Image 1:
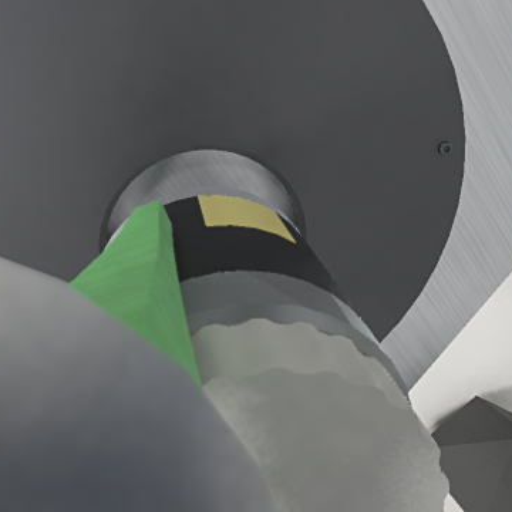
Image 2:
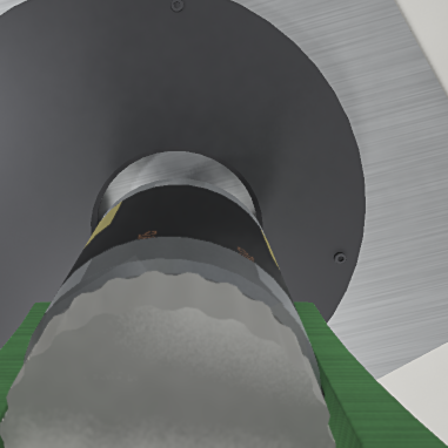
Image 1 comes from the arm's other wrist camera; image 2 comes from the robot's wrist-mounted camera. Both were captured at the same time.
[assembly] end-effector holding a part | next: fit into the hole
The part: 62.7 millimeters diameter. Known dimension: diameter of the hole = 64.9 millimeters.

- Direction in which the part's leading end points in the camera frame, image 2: [0.05, -0.22, 0.98]
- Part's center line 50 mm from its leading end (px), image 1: (232,409)
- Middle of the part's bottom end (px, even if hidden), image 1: (205,285)
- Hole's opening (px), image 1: (205,245)

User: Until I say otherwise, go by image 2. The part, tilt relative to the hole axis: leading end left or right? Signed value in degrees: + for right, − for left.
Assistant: 1
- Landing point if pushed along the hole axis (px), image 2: (179,238)
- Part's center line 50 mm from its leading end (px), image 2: (172,355)
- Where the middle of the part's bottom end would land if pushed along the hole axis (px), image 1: (197,252)
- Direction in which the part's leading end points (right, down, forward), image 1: [-0.12, -0.27, 0.96]

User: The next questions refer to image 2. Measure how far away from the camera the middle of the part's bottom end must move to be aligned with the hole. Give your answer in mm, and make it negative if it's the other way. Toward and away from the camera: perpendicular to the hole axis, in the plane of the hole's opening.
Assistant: -3.2

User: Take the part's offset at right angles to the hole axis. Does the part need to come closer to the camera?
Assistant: Yes.
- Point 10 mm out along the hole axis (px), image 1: (209,259)
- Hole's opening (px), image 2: (176,231)
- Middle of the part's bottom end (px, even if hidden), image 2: (179,262)
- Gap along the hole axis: 21.4 mm
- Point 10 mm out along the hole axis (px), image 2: (176,241)
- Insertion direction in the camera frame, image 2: [0.02, -0.22, 0.98]

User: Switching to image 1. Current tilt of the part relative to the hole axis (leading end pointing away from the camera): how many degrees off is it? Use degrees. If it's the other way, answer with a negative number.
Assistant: 1
